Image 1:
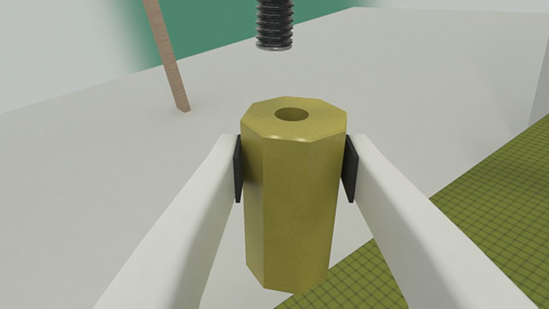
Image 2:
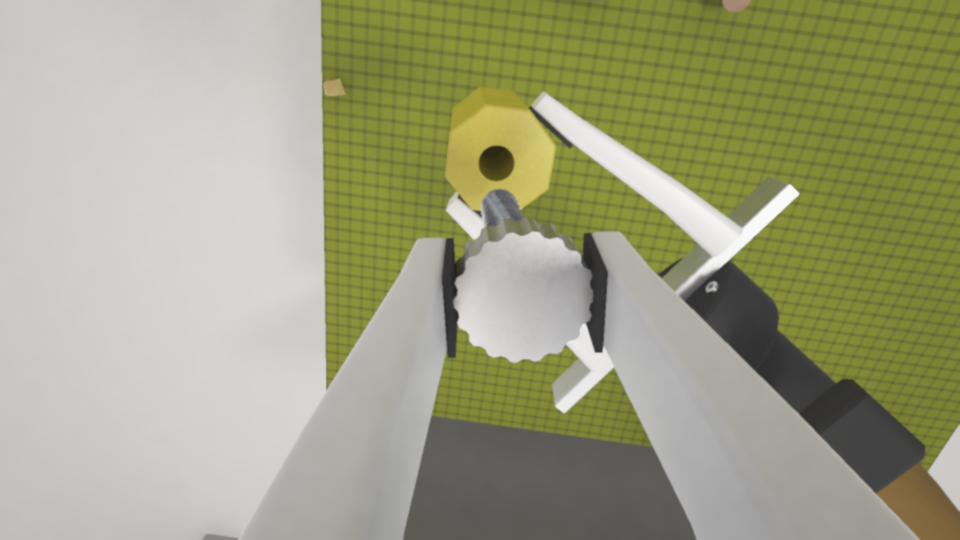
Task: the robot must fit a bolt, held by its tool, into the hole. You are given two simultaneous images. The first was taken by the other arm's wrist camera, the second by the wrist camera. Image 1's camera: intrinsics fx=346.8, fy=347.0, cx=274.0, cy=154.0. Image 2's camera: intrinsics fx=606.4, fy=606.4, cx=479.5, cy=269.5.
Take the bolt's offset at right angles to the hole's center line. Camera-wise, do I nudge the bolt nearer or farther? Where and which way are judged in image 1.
farther
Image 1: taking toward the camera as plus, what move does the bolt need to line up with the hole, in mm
-5.6 mm
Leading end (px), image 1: (273, 47)
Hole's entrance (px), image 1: (291, 114)
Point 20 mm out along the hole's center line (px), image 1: (293, 59)
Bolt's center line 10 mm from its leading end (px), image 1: (274, 13)
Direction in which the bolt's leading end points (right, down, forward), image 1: [-0.03, 0.86, 0.50]
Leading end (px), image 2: (499, 206)
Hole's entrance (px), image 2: (496, 163)
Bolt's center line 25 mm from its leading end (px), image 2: (505, 229)
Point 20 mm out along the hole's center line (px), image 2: (499, 175)
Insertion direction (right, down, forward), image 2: [-0.03, -0.36, 0.93]
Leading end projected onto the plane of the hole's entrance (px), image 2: (495, 187)
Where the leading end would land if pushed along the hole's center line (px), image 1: (273, 120)
